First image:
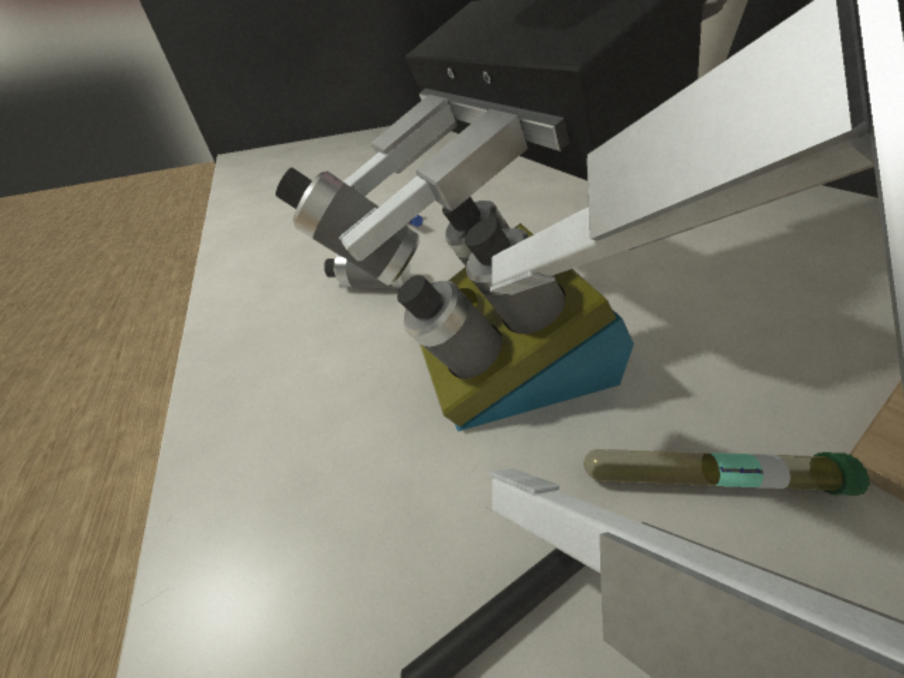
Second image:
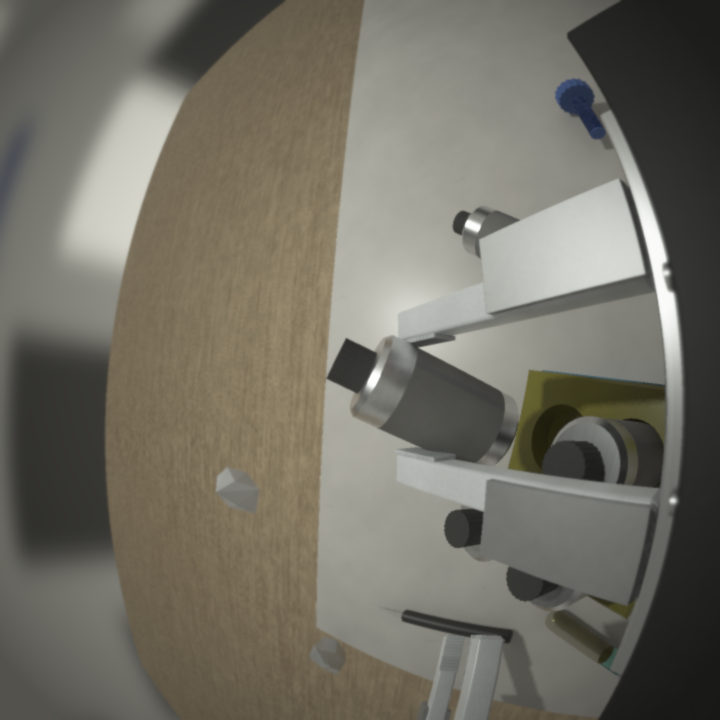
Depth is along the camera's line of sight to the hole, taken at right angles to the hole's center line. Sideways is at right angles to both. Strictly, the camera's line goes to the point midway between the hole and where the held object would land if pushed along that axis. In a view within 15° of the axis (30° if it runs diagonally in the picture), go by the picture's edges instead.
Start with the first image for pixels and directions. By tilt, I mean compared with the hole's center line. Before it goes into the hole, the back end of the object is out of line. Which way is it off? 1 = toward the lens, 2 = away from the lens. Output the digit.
2
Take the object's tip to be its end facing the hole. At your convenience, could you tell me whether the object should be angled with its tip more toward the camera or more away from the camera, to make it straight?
Away
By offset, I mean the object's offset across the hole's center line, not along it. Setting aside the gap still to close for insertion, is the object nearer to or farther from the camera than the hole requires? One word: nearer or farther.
farther
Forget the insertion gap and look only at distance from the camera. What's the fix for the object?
Move it toward the camera.
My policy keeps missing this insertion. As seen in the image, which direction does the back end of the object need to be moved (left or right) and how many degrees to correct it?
Right, 13 degrees
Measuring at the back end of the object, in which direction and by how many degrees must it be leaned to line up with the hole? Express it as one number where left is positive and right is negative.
-13°
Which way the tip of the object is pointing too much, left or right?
It points too much to the right.
